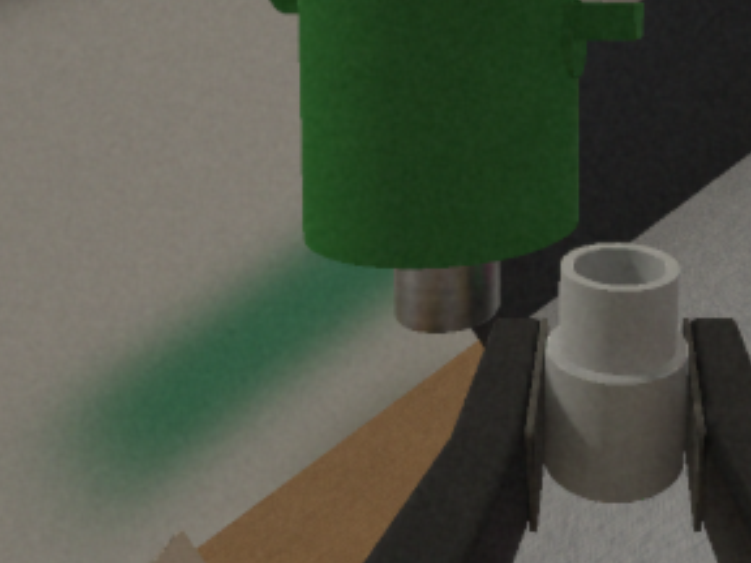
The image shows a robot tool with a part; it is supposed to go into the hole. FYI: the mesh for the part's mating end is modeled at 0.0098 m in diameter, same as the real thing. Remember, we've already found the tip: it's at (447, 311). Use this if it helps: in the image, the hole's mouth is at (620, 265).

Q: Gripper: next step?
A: Swing the part's tail end 2° nearer to the camera, pivoting on its tip. Shift the part 18.0 mm to the right and 17.3 mm further from the camera. Then guide it straight in.
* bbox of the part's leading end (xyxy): [396, 292, 496, 333]
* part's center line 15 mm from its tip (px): (445, 154)
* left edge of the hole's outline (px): (573, 265)
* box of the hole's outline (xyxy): [573, 247, 666, 284]
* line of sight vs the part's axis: 67°
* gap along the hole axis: 2.7 mm
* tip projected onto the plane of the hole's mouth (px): (447, 338)
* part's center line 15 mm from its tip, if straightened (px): (449, 156)
